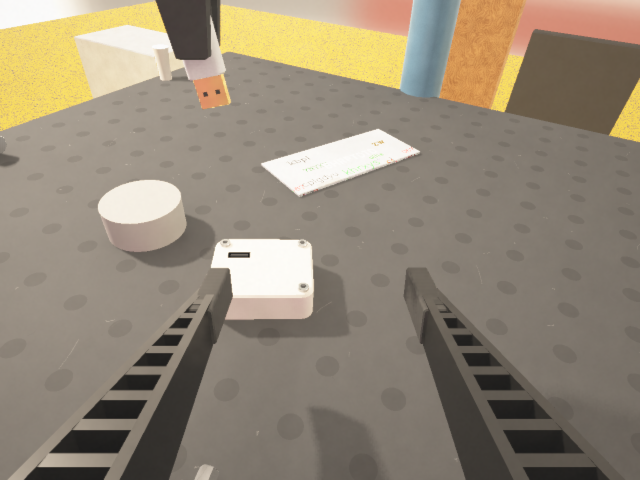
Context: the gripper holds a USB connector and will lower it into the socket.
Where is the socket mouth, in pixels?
(239, 254)
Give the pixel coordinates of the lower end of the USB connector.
(216, 106)
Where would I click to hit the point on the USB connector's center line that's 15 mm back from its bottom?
(205, 68)
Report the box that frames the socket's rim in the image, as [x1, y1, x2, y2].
[227, 251, 250, 258]
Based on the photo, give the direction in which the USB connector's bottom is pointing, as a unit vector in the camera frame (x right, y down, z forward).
[0.18, 0.85, 0.50]
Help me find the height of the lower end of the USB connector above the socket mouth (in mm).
84.8 mm
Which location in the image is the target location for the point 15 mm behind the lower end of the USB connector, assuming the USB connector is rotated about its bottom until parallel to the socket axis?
(212, 69)
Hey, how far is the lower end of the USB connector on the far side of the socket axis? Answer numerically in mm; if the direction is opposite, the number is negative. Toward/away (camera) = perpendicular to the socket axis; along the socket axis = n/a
+0.6
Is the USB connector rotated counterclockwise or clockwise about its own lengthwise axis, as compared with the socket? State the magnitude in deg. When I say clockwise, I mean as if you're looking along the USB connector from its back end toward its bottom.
clockwise, 0.2°
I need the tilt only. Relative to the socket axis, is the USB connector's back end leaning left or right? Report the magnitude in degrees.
left, 10.5°
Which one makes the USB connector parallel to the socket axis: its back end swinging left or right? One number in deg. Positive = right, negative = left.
+10.5
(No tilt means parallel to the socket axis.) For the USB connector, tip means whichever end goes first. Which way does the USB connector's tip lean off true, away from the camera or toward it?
Toward
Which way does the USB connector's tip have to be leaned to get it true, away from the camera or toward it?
Away
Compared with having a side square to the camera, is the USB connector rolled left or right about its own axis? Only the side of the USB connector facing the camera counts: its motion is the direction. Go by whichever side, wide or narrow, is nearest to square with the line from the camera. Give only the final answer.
left
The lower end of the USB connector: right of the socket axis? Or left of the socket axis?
left
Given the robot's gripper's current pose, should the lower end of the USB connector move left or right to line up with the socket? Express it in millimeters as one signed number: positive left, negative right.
-2.5
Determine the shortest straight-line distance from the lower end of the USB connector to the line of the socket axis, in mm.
2.5 mm
